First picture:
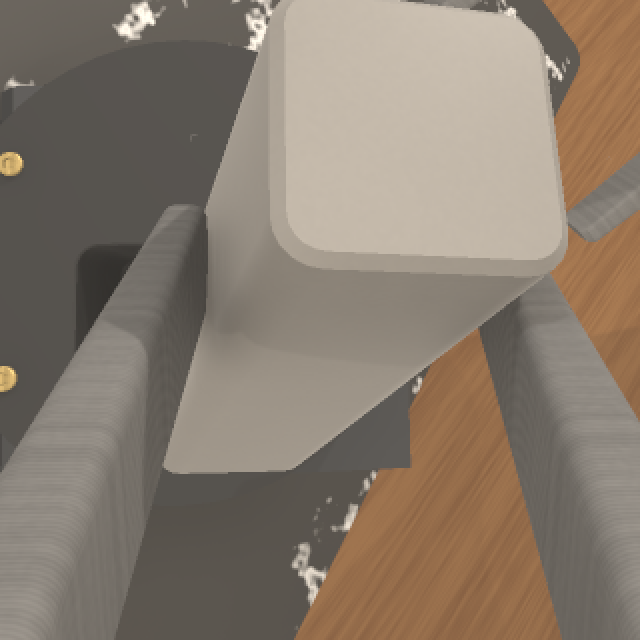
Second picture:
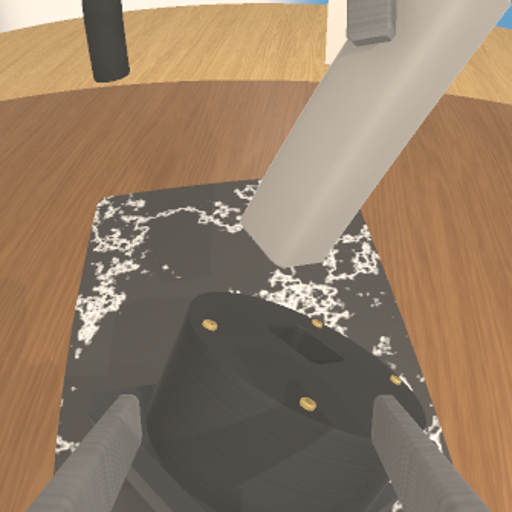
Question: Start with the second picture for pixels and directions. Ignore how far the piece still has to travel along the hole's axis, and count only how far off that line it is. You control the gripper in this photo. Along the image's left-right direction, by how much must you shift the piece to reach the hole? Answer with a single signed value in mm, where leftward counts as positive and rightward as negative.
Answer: -28.2 mm
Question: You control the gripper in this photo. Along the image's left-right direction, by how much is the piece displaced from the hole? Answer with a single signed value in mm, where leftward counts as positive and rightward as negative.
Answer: +28.2 mm
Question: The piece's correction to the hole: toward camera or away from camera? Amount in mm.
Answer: Away from camera, 12.0 mm.
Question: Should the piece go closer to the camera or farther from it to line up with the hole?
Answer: Farther
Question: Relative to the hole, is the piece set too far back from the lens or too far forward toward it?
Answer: Too far forward toward the lens, 12.0 mm.
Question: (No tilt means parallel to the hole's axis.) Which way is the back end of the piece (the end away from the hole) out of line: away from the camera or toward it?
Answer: Toward it
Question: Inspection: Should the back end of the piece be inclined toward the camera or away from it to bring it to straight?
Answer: The back end should be inclined 20° away from the camera.
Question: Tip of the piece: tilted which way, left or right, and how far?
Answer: 6° to the left
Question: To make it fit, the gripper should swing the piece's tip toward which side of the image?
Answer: Right
